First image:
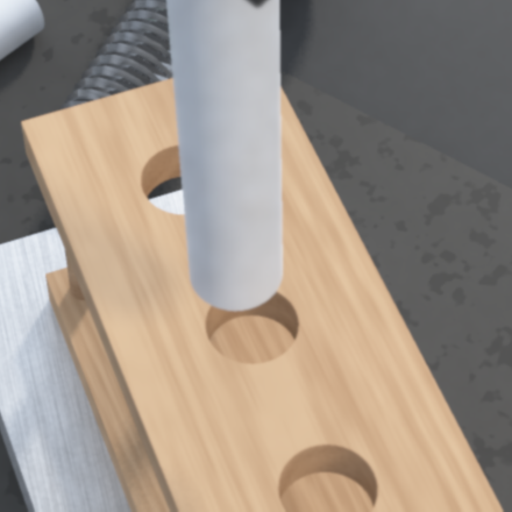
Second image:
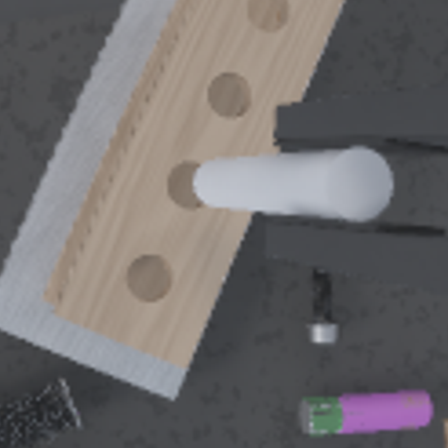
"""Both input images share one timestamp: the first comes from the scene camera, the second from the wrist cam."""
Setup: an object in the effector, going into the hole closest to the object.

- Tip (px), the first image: (236, 276)
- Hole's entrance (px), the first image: (252, 324)
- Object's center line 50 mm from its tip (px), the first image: (223, 21)
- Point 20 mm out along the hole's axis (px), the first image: (252, 243)
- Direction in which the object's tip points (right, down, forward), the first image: [0.02, 0.61, 0.79]
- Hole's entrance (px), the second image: (190, 185)
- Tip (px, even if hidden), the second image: (215, 183)
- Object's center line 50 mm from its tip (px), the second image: (277, 183)
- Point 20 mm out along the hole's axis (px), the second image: (208, 183)
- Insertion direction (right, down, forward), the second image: [-0.37, 0.01, 0.93]
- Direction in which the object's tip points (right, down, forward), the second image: [-0.37, -0.02, 0.93]
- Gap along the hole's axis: 15.7 mm
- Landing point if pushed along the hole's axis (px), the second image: (201, 184)
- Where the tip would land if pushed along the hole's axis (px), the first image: (236, 338)
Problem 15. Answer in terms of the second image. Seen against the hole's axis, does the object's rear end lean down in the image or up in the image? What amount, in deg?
Down, 2 degrees
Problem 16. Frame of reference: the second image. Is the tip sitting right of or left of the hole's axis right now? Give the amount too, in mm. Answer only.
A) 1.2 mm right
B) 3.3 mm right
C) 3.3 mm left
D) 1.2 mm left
B
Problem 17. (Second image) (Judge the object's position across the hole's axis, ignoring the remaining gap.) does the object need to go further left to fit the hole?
yes
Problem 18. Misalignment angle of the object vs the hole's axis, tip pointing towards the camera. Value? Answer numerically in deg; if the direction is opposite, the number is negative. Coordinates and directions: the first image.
1
